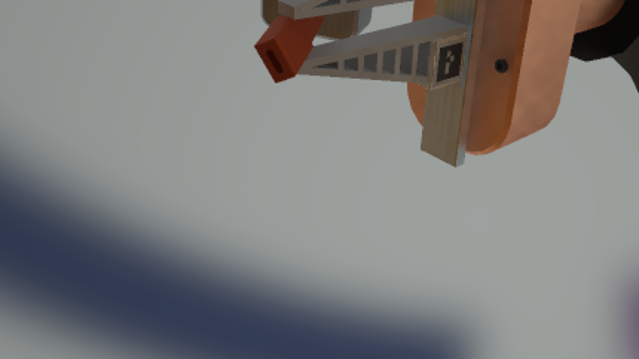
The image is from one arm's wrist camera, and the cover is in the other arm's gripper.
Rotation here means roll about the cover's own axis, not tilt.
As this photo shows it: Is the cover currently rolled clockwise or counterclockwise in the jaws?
counterclockwise
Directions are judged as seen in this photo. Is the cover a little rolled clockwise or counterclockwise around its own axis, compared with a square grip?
counterclockwise
